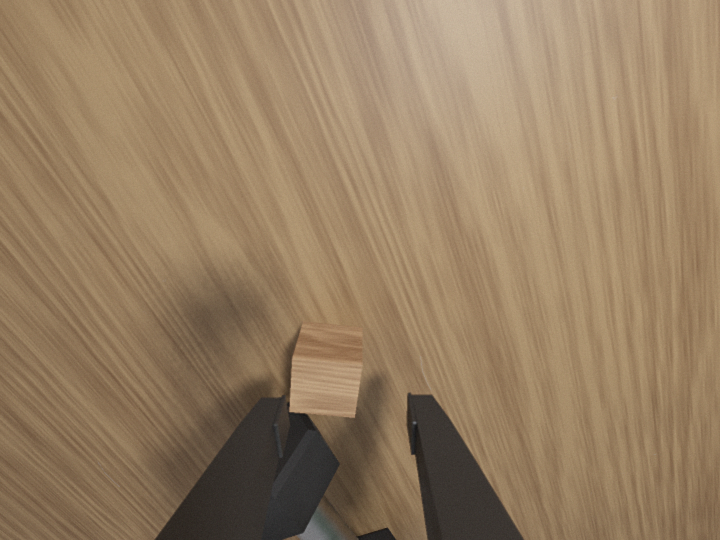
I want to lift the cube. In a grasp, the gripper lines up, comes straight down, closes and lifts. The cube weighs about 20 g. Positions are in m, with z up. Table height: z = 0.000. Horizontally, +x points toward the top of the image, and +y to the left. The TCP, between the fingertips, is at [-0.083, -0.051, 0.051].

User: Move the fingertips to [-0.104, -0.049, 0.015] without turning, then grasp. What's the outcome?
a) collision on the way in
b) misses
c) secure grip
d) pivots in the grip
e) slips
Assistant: a

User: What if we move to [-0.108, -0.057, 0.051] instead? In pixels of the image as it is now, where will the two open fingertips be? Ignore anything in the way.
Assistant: [306, 453] and [417, 452]

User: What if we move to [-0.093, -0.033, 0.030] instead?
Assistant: [261, 393] and [363, 391]
